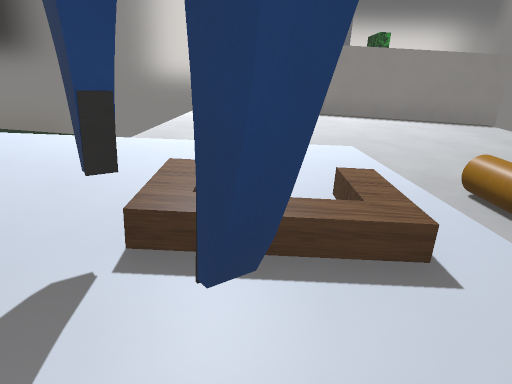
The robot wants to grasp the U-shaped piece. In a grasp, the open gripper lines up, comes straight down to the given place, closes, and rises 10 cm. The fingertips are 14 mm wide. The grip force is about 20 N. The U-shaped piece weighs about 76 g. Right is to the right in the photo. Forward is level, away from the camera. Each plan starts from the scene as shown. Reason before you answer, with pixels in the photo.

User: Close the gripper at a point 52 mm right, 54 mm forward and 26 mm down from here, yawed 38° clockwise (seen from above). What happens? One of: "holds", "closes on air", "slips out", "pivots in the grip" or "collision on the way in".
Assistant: Open fingertips: (290, 273) and (277, 192)
Their height above the table: 6 mm
Way in: clear.
The fingers overlap it by 13 mm from their tips.
Width at the pads: 24 mm
Once gripped, the pads press on it head-on.
Weight: about 76 g
Center of mass: (276, 207), 23 mm horizontally from the middle of where it's gripped
The pads can hold that.
Answer: holds

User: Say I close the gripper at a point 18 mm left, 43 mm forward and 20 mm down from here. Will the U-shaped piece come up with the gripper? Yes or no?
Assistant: Open fingertips: (103, 186) and (180, 256)
Their height above the table: 11 mm
Way in: clear.
The fingers overlap it by 8 mm from their tips.
They meet a corner or a slope.
That's too steep for friction to hold.
Answer: No

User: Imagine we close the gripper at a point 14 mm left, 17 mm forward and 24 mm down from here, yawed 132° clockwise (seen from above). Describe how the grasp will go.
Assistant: Open fingertips: (10, 239) and (239, 258)
Their height above the table: 7 mm
Way in: clear.
Between the pads: nothing. They close 6 mm to the side of it.
Answer: The fingers miss it, and close on air.

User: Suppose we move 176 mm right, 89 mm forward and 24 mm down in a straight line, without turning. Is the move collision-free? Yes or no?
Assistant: Path of the gripper's tip: (144, 209) to (484, 206)
Height above the table: 32 mm to 8 mm
After 130 mm, a finger hits the U-shaped piece at (343, 176).
Answer: No

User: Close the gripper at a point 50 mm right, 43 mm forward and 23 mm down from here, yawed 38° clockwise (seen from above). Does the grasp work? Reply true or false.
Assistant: Open fingertips: (288, 283) and (276, 194)
Their height above the table: 9 mm
Way in: clear.
The fingers overlap it by 10 mm from their tips.
Width at the pads: 25 mm
Once gripped, the pads press on it head-on.
Weight: about 76 g
Center of mass: (276, 207), 23 mm horizontally from the middle of where it's gripped
The pads can hold that.
Answer: true
